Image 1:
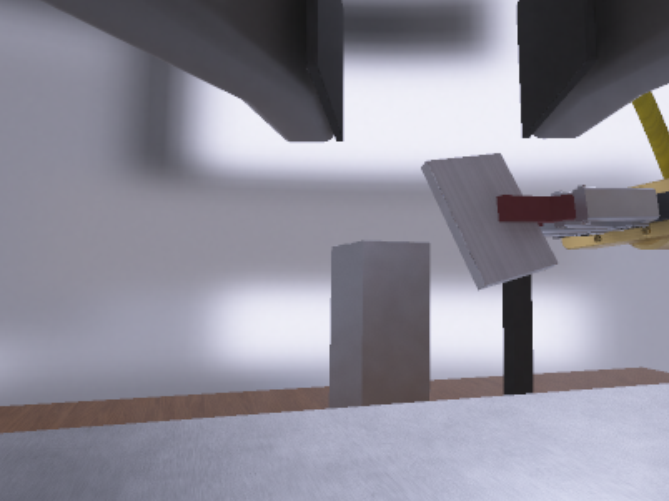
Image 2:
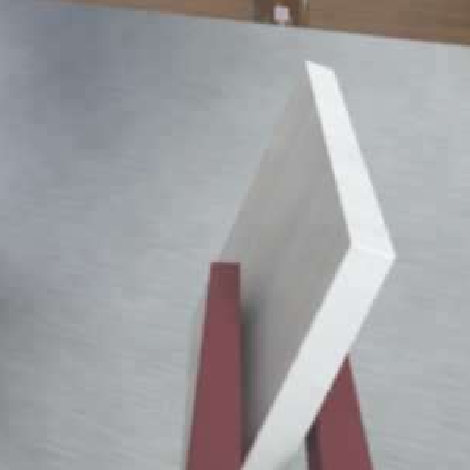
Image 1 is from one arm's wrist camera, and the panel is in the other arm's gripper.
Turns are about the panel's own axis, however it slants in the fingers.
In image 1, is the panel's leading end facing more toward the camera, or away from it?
toward

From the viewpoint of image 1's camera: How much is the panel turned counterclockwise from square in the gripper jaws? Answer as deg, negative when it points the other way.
18

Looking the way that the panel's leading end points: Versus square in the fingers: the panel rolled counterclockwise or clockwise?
clockwise

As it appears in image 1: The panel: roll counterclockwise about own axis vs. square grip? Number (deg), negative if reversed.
18
